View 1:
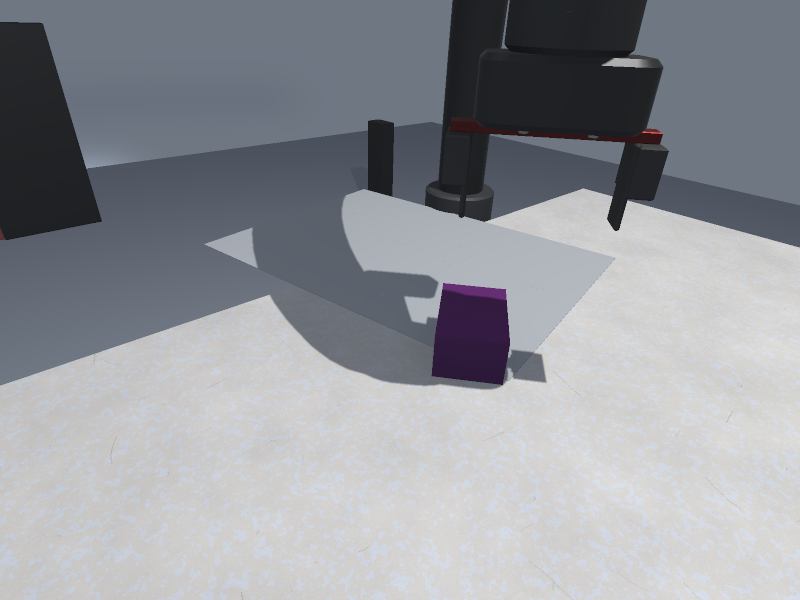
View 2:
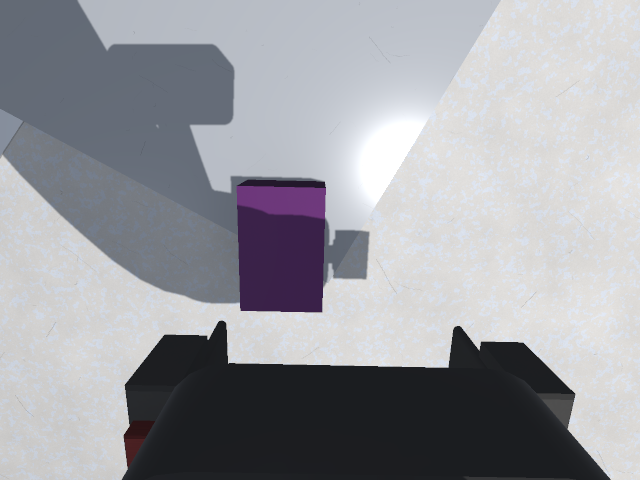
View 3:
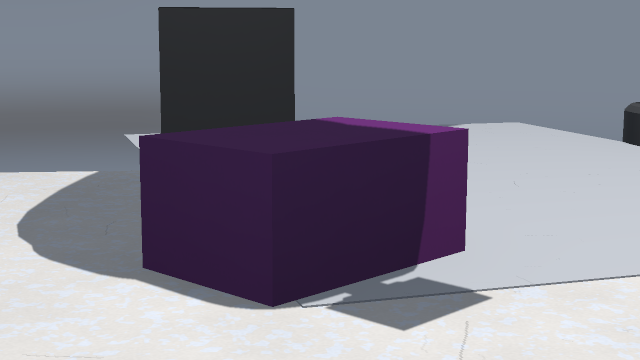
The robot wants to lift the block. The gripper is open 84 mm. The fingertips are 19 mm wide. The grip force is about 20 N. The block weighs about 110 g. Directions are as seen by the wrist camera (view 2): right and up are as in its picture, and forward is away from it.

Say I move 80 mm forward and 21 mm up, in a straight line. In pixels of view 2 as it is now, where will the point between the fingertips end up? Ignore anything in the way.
(331, 271)

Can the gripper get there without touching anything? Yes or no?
No
